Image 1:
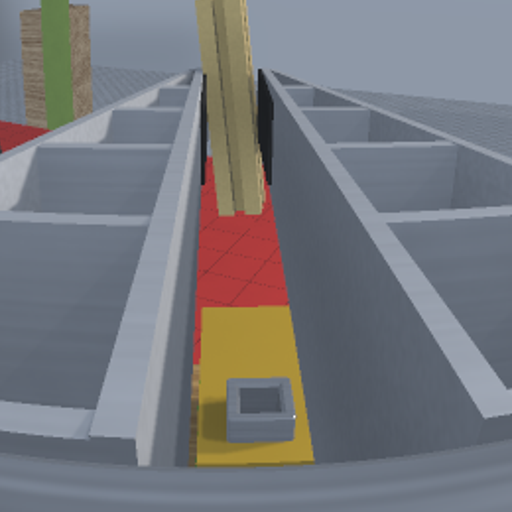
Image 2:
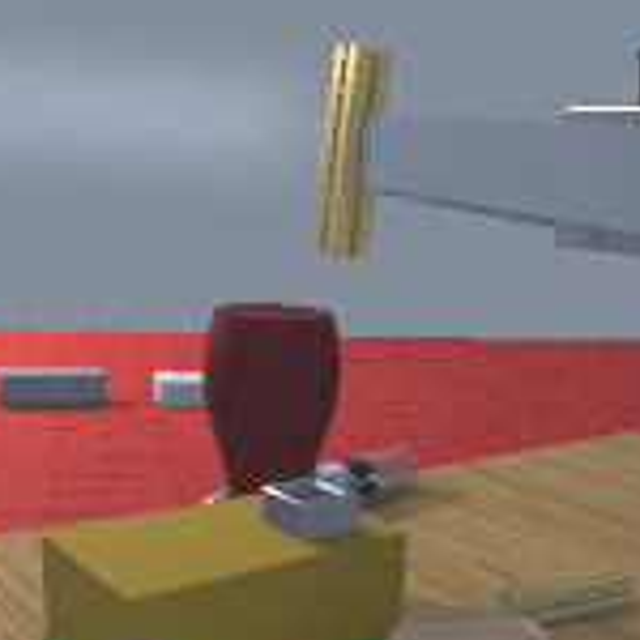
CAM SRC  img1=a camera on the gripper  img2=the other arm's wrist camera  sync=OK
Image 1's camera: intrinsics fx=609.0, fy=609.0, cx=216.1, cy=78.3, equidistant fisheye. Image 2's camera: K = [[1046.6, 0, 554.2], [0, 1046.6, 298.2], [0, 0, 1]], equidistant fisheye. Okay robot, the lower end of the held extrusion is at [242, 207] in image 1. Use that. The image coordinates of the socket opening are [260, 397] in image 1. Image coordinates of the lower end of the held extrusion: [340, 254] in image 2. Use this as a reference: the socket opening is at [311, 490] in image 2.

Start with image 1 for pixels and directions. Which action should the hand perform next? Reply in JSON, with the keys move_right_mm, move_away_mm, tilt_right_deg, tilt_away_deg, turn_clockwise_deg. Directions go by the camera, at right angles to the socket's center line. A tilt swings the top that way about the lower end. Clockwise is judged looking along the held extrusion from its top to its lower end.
{"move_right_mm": 6.1, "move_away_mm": 1.0, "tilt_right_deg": 6, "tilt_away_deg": -2, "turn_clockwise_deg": -10}
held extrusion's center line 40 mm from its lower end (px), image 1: [225, 42]
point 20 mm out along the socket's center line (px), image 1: [262, 343]
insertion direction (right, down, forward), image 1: [0.00, 0.98, 0.20]
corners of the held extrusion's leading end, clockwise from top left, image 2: [312, 249], [347, 249], [367, 258], [332, 258]
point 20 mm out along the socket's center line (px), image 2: [314, 415]
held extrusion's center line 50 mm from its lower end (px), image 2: [364, 49]
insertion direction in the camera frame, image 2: [-0.08, 0.99, 0.11]
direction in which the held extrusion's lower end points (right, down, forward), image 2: [-0.14, 0.97, 0.20]
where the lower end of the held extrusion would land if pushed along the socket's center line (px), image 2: [328, 496]
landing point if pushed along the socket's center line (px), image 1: [238, 399]
